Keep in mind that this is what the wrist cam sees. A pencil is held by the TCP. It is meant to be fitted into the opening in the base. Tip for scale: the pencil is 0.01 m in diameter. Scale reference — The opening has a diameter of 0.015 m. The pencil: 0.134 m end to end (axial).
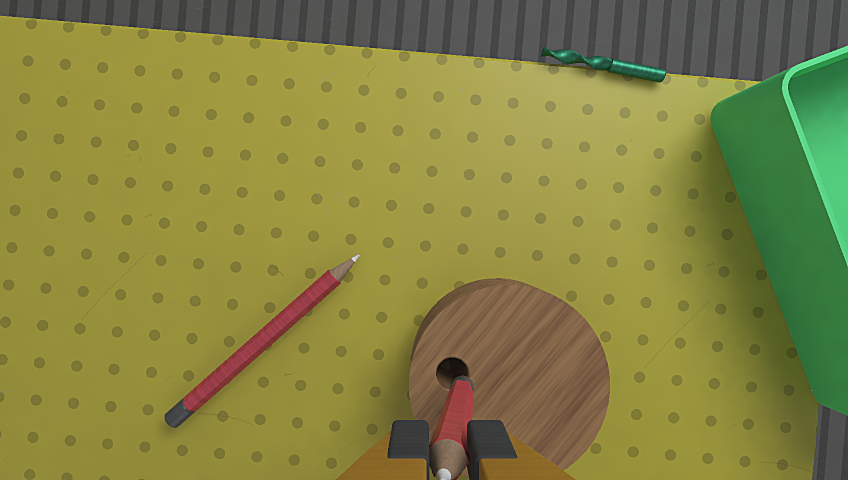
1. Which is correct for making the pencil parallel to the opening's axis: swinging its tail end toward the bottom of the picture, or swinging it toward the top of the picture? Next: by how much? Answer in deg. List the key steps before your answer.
Leading end at [462, 387]
50 mm back along its center line: [458, 406]
If it were straight, that would be at [473, 426]
The difference has a component of 19.2 px toward the top of the picture
At about 2.89 px/mm, that's 19.2 / 2.89 = 6.6 mm
Its tail end leans asin(6.6 / 50) = 8° that way, so its leading end points toward the bottom of the picture
Answer: 8° down
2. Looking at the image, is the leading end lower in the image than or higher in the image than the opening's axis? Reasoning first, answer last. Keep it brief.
Leading end at [462, 387], opening at [452, 374]
Gap along the axis ≈ 12.0 mm
Pushed straight in, it lands at [460, 379]
Its miss has a component of 5.9 px toward the bottom of the picture
Scale that way ≈ 2.17 px/mm
Offset = 5.9 / 2.17 = 2.7 mm
Answer: lower
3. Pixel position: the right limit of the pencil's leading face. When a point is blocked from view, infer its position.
[471, 387]
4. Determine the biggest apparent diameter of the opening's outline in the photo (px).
32
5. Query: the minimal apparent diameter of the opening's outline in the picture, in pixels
32
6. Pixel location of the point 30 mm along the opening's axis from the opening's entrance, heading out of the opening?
[456, 392]
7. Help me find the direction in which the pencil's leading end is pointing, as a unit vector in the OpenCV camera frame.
[0.10, 0.13, 0.99]
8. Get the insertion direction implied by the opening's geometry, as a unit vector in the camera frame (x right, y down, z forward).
[0.00, 0.00, 1.00]
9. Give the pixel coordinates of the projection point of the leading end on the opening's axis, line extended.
[453, 380]
